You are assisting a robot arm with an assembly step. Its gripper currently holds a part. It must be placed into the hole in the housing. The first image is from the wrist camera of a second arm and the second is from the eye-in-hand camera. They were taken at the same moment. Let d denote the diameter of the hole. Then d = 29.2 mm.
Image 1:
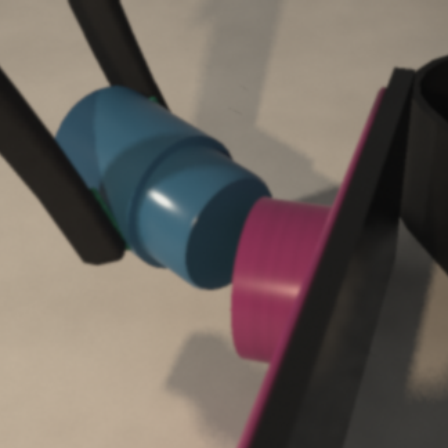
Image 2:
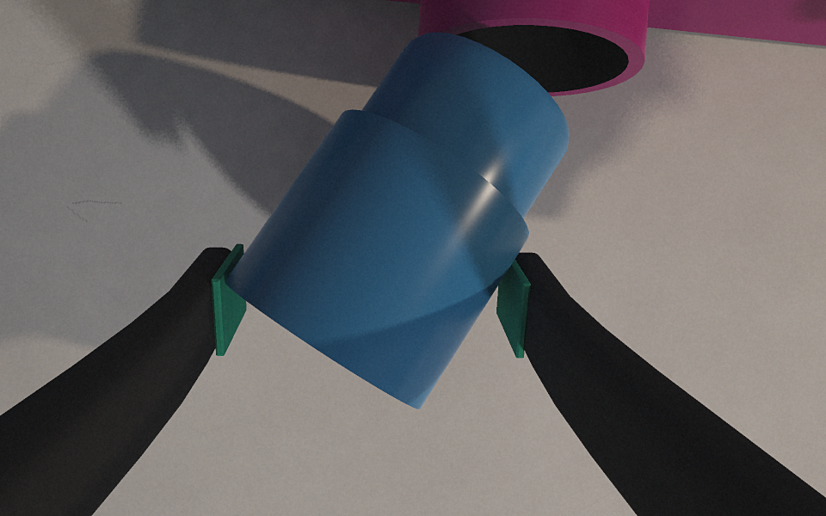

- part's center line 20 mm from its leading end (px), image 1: (169, 194)
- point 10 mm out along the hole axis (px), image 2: (522, 129)
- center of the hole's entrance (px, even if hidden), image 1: (256, 280)
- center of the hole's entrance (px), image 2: (526, 63)
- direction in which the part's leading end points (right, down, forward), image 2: [0.54, -0.83, 0.13]

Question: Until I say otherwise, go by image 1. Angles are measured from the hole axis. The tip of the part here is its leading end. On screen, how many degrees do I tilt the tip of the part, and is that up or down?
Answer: 21°, up

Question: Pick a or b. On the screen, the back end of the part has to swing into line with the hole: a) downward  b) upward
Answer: a
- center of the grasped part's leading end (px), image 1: (231, 236)

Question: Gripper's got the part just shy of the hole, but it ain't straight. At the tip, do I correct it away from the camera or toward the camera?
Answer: Away

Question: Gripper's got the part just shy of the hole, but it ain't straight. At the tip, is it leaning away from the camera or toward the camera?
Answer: Toward

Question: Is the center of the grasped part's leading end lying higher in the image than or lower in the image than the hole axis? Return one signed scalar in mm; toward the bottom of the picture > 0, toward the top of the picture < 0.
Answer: -8

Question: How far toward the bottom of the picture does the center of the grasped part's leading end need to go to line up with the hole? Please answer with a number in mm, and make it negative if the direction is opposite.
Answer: +8
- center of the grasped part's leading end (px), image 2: (488, 95)
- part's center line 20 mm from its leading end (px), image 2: (411, 211)
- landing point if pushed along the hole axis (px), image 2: (492, 47)
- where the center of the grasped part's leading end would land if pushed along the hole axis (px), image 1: (263, 241)
